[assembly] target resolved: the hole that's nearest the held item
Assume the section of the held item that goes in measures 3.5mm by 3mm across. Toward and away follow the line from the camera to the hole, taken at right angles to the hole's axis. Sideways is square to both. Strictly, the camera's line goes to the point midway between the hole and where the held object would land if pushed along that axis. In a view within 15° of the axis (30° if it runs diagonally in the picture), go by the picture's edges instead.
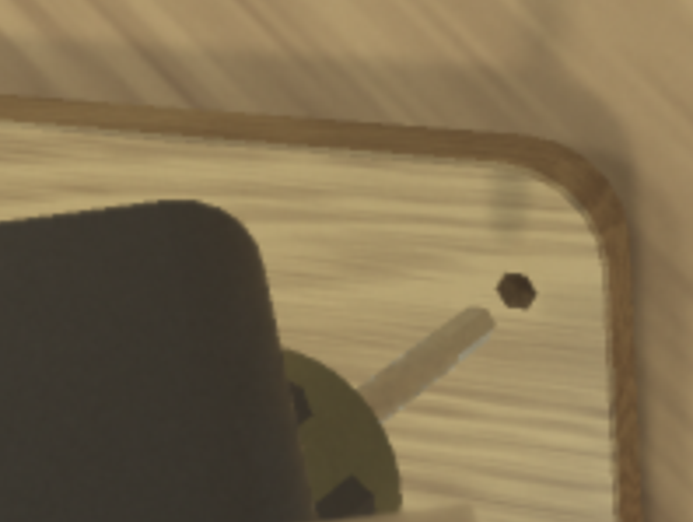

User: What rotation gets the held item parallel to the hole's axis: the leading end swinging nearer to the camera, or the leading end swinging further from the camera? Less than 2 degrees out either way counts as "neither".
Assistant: Nearer

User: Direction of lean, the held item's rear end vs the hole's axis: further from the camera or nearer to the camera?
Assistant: Nearer

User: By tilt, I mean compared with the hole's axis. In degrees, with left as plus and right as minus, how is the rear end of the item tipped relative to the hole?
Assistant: +6°

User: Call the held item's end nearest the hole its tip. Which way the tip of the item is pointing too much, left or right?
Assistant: It points too much to the right.
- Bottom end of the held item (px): (479, 322)
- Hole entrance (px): (516, 291)
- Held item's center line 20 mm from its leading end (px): (396, 385)
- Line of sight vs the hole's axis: 31 degrees
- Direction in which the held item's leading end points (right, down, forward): [0.48, -0.11, 0.87]
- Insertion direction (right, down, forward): [0.45, -0.28, 0.85]
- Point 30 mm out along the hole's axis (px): (403, 443)
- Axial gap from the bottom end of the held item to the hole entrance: 7.0 mm
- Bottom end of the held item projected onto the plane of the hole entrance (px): (503, 290)
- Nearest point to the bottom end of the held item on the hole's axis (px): (492, 323)
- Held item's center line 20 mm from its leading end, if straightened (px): (401, 425)
